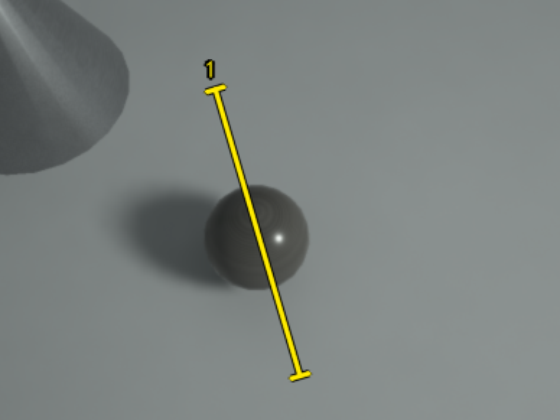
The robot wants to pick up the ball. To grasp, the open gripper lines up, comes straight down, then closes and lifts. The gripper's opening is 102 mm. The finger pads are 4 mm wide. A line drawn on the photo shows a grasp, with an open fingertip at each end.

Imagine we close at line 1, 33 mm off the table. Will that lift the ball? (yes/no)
no
